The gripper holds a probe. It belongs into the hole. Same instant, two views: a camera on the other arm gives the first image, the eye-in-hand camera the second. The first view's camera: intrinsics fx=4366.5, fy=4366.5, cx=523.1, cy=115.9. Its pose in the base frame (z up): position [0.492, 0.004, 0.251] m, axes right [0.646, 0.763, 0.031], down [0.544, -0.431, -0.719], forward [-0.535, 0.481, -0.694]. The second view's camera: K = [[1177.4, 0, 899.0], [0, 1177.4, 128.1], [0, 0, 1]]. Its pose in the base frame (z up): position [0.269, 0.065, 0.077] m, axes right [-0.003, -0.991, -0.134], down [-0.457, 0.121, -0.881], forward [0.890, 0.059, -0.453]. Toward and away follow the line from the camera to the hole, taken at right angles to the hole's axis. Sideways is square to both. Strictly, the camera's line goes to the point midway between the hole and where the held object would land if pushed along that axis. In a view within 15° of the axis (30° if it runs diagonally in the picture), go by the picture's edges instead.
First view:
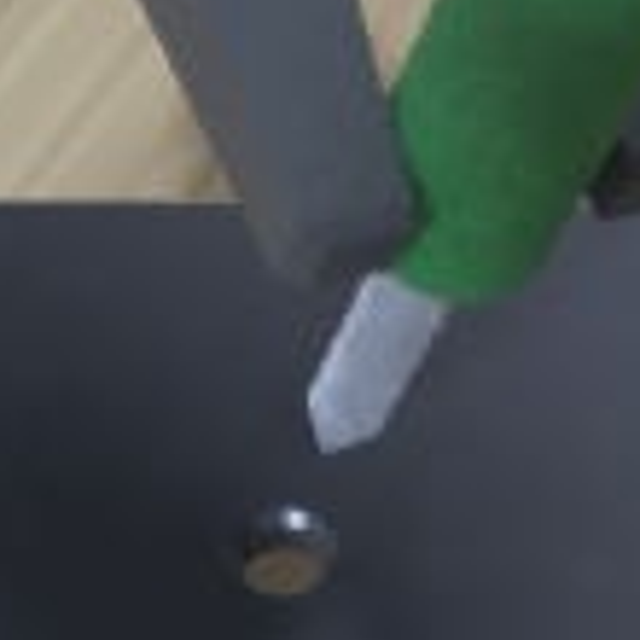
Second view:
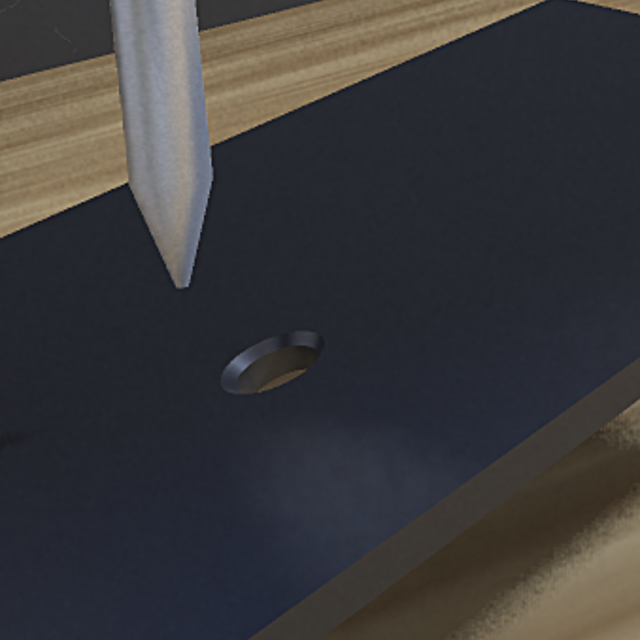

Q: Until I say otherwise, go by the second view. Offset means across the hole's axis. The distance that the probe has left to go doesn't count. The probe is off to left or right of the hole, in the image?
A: Left
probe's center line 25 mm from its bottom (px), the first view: (402,302)
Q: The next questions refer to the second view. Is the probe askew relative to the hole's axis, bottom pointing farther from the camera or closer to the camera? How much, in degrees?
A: 16° closer
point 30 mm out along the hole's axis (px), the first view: (279,238)
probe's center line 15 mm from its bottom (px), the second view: (161,83)
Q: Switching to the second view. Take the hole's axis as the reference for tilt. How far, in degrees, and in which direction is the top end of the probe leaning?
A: 17° to the right
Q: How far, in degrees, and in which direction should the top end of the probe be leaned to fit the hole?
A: 17° to the left
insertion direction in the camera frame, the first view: [-0.03, 0.72, 0.69]
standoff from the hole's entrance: 8 mm
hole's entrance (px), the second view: (273,361)
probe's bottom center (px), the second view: (182,286)
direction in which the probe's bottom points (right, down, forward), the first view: [-0.23, 0.42, 0.88]
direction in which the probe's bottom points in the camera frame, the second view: [0.06, 1.00, 0.07]
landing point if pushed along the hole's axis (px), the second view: (223,368)
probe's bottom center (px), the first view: (326,447)
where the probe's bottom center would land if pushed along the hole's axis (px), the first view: (326,522)
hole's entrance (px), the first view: (283,552)
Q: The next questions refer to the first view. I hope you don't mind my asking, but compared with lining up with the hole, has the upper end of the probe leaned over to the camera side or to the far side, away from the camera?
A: Camera side
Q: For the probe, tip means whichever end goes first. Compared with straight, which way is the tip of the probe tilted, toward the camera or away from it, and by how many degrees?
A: Away from the camera, 21°
